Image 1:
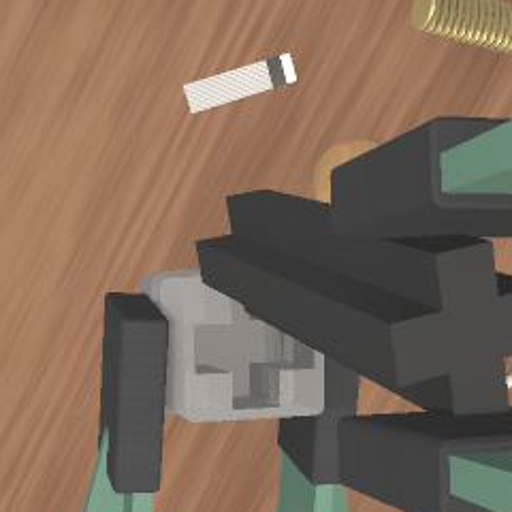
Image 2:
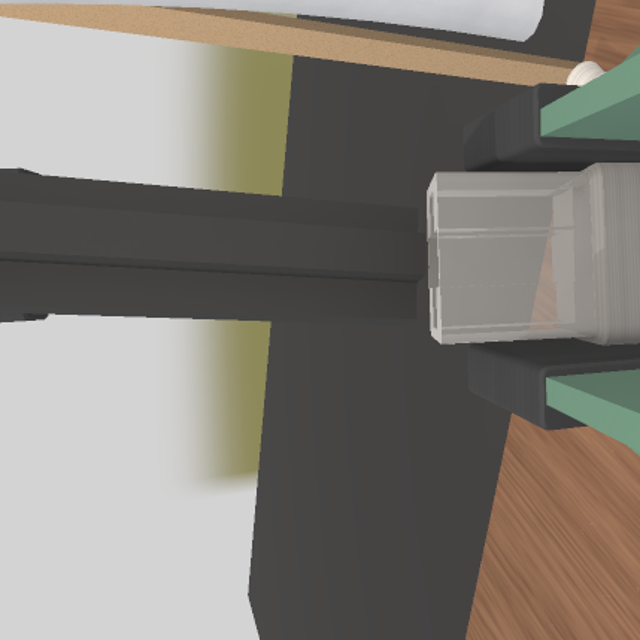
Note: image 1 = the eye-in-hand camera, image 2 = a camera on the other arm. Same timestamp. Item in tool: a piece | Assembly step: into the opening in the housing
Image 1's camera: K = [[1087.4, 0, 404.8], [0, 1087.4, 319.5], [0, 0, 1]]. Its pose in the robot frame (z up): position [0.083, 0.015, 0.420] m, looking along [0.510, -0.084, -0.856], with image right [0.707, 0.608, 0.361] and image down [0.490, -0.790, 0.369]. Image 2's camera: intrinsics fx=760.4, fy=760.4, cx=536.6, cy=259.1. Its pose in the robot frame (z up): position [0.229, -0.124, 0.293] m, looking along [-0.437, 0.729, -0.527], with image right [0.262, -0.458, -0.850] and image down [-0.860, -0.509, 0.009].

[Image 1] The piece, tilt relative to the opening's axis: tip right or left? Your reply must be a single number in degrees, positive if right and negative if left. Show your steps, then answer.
Tip at (255,250)
50 mm back along its center line: (371,295)
If it were straight, that would be at (344,238)
The difference has a component of 29.3 px right
At about 6.7 px/mm, that's 29.3 / 6.7 = 4.4 mm
Its rear end leans asin(4.4 / 50) = 5° that way, so its tip points left
=> -5
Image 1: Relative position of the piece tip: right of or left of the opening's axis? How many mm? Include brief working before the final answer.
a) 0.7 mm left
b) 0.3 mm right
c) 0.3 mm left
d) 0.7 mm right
Tip at (255,250), opening at (255,347)
Gap along the axis ≈ 2.6 mm
Pushed straight in, it lands at (251,250)
Its miss has a component of 3.6 px left
Scale that way ≈ 5.3 px/mm
Offset = 3.6 / 5.3 = 0.7 mm
=> a
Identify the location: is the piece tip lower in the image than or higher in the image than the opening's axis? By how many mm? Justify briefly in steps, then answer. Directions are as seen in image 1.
Tip at (255,250), opening at (255,347)
Gap along the axis ≈ 2.6 mm
Pushed straight in, it lands at (251,250)
Its miss has a component of 96.5 px up in the image
Scale that way ≈ 5.42 px/mm
Offset = 96.5 / 5.42 = 17.8 mm
=> higher, 17.8 mm
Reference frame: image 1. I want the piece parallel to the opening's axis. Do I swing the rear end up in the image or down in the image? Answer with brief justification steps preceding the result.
Tip at (255,250)
50 mm back along its center line: (371,295)
If it were straight, that would be at (344,238)
The difference has a component of 56.4 px down in the image
At about 7.12 px/mm, that's 56.4 / 7.12 = 7.9 mm
Its rear end leans asin(7.9 / 50) = 9° that way, so its tip points up in the image
=> up
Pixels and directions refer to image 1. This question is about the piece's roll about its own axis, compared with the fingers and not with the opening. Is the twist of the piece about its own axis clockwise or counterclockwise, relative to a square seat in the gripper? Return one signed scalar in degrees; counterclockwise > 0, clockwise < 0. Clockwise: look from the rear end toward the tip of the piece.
+12
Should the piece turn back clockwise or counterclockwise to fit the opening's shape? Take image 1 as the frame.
clockwise
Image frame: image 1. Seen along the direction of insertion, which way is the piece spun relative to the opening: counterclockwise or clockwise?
It's spun counterclockwise.
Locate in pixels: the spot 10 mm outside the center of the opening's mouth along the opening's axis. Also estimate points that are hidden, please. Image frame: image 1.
(269,350)
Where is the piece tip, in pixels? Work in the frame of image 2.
(413,267)
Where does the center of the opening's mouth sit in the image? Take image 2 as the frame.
(433,261)
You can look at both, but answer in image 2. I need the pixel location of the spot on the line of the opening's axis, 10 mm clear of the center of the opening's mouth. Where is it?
(372,262)
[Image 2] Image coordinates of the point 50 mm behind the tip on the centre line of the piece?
(117,249)
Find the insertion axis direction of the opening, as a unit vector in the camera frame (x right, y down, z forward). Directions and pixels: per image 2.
[0.98, -0.03, 0.20]
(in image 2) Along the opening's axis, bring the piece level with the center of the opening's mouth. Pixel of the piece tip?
(427,266)
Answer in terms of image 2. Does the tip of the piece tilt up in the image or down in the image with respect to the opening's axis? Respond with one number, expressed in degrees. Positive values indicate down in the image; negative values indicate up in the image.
+5
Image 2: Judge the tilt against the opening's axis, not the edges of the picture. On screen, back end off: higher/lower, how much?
Higher, 5°
